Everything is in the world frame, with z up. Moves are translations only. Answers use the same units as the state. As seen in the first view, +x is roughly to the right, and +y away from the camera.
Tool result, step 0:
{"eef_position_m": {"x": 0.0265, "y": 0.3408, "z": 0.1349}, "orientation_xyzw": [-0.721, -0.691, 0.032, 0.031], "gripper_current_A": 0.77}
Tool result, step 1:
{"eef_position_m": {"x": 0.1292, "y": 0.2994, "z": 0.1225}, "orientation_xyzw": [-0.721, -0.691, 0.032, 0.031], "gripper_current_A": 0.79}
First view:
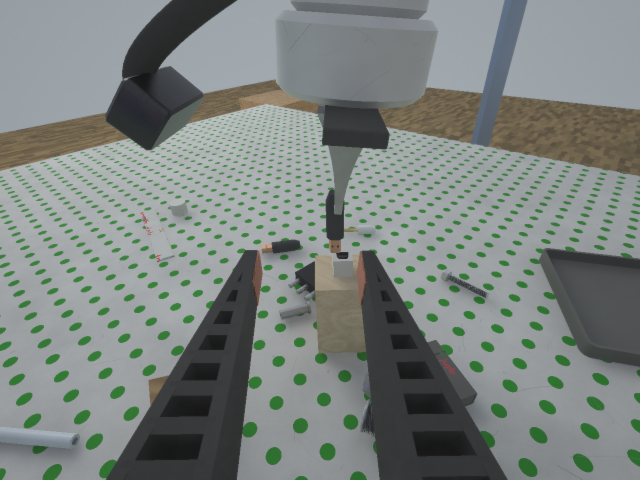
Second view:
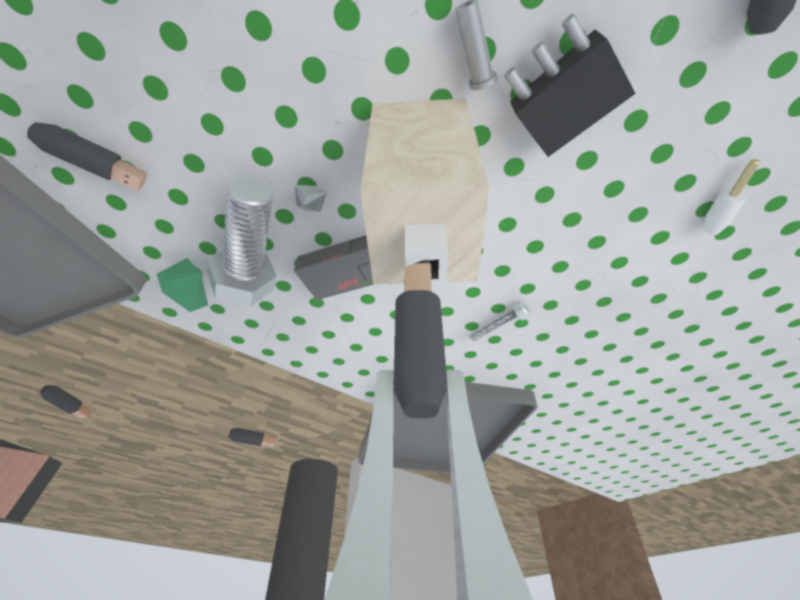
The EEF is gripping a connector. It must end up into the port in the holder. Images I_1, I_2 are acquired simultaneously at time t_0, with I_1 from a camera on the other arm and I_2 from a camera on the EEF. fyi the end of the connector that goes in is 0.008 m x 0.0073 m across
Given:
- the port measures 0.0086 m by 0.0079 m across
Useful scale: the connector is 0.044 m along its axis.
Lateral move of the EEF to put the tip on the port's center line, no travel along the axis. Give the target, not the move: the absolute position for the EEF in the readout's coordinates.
{"x": 0.1344, "y": 0.3024, "z": 0.1225}
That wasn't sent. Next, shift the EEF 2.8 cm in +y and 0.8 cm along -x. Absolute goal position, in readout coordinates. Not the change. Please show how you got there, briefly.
Now at {"x": 0.1292, "y": 0.2994, "z": 0.1225}
Move by {"x": -0.0080, "y": 0.0280, "z": 0.0000}
x: 0.1292 - 0.0080 = 0.1212
y: 0.2994 + 0.0280 = 0.3274
z: 0.1225 + 0.0000 = 0.1225
Answer: {"x": 0.1212, "y": 0.3274, "z": 0.1225}
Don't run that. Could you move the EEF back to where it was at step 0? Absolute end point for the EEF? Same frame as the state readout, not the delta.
{"x": 0.0265, "y": 0.3408, "z": 0.1349}
